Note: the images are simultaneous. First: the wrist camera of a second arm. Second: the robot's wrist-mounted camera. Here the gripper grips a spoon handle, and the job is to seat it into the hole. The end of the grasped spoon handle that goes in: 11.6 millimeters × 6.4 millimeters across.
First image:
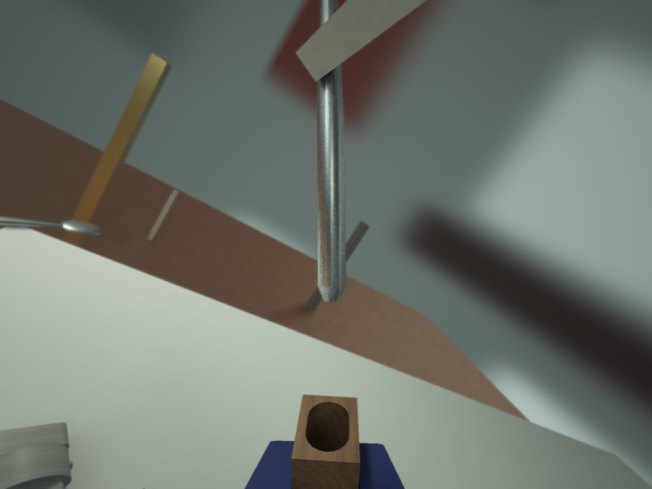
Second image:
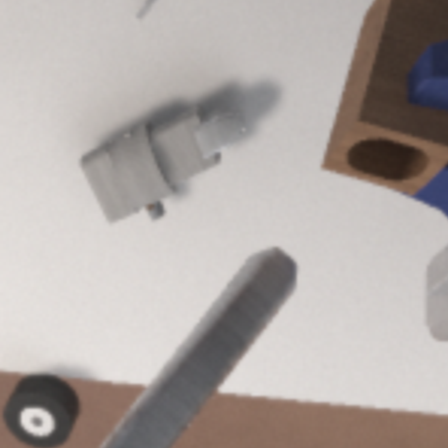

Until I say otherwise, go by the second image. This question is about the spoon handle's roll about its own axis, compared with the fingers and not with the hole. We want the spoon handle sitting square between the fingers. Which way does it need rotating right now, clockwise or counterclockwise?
It needs rotating counterclockwise, by 9°.

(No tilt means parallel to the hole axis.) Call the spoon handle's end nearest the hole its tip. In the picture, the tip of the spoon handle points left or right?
right

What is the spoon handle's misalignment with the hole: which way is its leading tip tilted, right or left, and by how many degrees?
Right, 20 degrees

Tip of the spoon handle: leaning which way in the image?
Right

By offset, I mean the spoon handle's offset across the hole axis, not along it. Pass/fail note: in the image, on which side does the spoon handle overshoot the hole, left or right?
Left

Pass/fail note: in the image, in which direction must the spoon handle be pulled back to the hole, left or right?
Right

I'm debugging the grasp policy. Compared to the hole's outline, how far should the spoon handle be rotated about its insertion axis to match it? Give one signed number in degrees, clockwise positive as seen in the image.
-12°

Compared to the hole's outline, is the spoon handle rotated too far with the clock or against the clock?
with
